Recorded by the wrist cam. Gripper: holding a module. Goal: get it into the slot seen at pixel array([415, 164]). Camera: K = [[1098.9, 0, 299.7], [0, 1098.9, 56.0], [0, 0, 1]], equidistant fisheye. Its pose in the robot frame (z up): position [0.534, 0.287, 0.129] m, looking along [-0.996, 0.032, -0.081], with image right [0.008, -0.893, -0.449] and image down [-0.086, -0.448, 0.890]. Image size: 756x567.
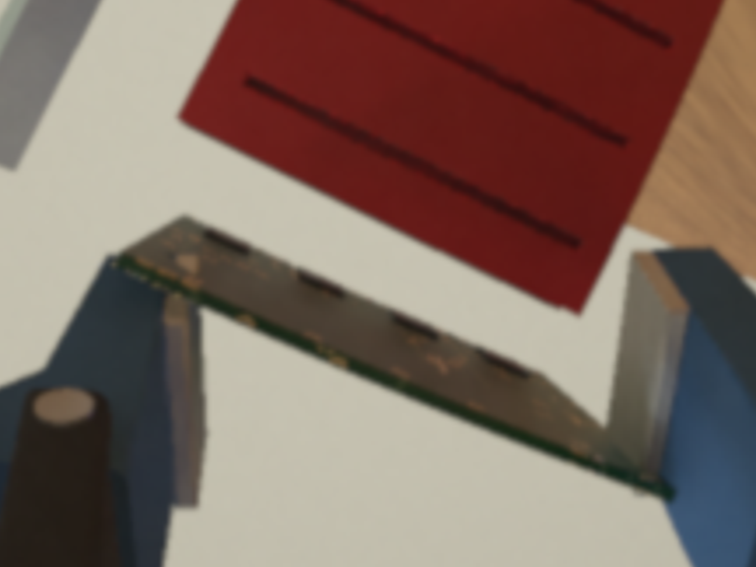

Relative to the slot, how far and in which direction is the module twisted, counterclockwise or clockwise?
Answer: It's twisted 2° counterclockwise.
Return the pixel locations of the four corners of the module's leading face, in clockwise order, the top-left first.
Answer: (190, 216), (536, 369), (531, 379), (186, 225)
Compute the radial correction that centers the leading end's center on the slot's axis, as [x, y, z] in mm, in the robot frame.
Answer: [0.0, 1.3, -22.4]
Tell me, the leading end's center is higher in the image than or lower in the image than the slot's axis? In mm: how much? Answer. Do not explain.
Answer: 21 mm lower
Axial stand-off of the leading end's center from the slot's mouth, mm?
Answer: Can't tell exactly from nearly end-on: roughly 3 to 22 mm. A look from the side would settle it.
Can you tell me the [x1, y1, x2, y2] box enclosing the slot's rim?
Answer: [246, 75, 579, 249]
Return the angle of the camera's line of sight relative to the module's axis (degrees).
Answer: 9
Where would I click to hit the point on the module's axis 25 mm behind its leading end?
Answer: (376, 327)
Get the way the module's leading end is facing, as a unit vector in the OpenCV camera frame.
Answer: [-0.01, 0.09, 1.00]
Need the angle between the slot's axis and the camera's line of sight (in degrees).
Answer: 7
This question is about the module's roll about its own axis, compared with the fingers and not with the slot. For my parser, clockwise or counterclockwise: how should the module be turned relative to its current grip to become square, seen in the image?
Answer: counterclockwise
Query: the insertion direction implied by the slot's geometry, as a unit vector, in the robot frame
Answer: [-1.00, 0.00, 0.00]
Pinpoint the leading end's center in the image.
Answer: (363, 300)
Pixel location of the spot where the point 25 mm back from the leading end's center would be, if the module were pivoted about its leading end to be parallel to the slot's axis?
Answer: (376, 327)
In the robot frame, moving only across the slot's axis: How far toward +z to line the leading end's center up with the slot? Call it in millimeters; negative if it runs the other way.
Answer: -22
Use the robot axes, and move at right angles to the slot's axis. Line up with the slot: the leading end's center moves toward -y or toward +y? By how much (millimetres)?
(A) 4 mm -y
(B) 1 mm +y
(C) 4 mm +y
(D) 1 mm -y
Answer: B
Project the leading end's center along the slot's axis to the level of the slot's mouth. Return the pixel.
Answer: (360, 293)
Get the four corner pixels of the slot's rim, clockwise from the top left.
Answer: (251, 75), (579, 238), (574, 249), (246, 86)
